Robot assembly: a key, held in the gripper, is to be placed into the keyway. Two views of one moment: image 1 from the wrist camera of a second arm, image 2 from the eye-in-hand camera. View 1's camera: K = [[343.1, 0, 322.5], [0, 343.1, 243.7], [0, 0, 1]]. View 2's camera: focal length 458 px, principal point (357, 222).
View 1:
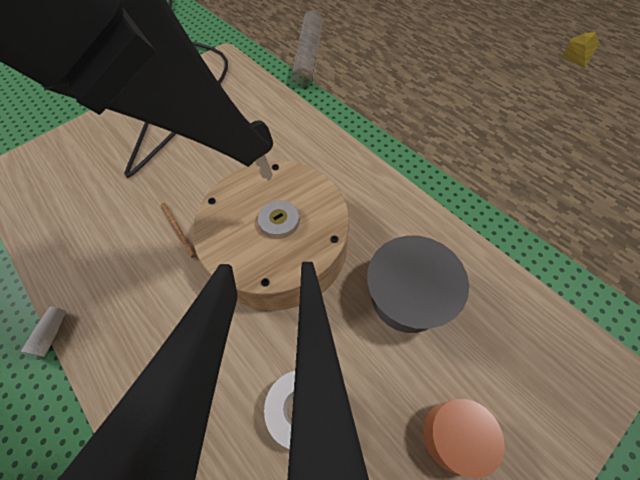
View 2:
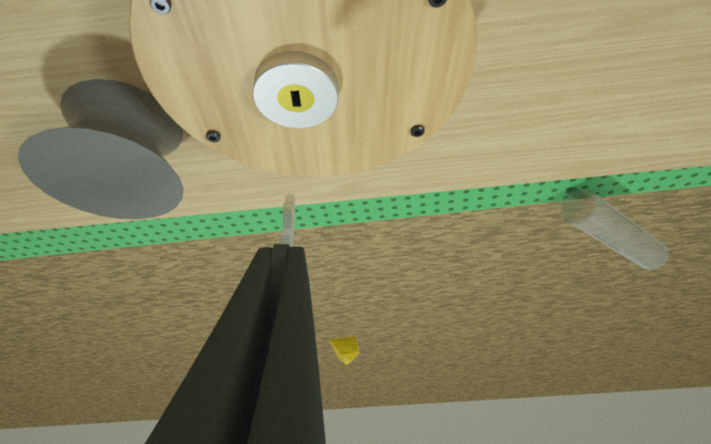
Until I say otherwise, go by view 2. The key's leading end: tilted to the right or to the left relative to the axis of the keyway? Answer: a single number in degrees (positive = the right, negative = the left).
+0.5
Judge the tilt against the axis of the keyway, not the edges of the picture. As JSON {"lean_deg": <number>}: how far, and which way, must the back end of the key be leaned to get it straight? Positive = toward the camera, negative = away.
{"lean_deg": -5.3}
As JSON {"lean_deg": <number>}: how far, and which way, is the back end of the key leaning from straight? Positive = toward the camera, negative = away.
{"lean_deg": 5.3}
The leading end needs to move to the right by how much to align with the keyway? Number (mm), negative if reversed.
0.0
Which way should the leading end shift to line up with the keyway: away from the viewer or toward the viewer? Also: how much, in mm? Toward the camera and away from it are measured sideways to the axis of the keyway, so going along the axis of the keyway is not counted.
toward, 0.1 mm
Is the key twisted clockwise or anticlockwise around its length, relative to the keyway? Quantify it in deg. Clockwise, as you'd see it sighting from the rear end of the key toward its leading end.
0.0 degrees
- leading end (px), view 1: (268, 179)
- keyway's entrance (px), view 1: (278, 216)
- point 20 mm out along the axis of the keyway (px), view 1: (273, 199)
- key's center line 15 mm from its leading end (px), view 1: (261, 162)
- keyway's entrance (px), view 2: (295, 98)
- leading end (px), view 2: (290, 196)
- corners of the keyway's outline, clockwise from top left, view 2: (289, 90), (299, 90), (301, 106), (292, 106)
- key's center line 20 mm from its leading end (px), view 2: (286, 254)
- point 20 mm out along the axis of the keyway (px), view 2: (293, 143)
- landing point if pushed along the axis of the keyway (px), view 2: (295, 98)
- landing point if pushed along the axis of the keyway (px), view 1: (278, 216)
